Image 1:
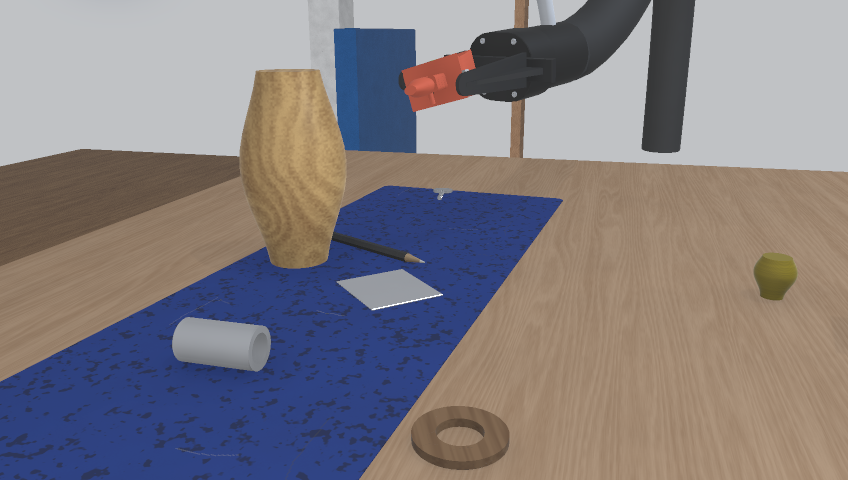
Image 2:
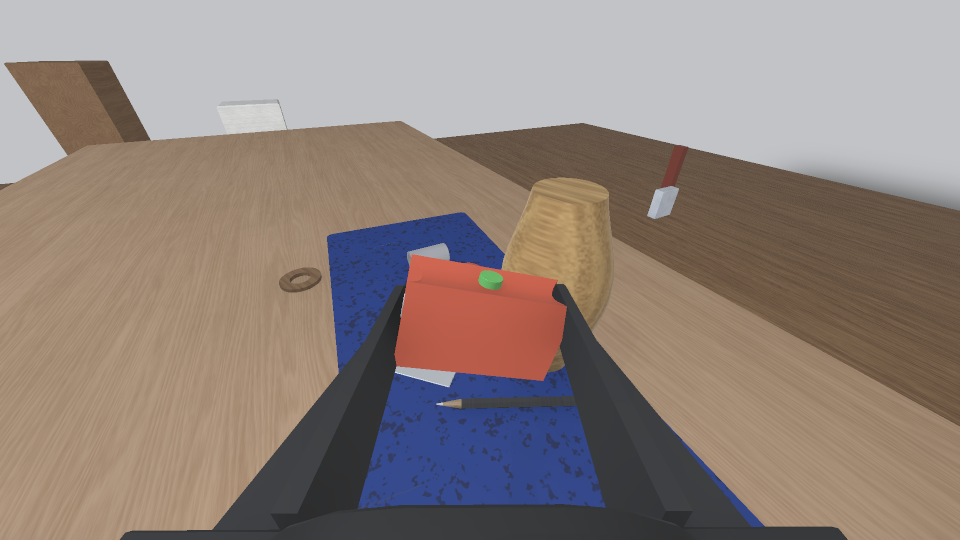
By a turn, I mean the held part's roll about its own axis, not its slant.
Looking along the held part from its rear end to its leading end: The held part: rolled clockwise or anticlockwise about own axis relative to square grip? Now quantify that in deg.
15° clockwise

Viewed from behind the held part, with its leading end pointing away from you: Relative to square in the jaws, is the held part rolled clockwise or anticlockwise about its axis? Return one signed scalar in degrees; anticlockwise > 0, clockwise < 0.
-15

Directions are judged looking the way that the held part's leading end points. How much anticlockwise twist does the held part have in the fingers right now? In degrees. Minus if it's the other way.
-15

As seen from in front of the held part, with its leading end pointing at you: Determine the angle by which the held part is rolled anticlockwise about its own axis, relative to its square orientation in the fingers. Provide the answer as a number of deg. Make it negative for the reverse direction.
+15
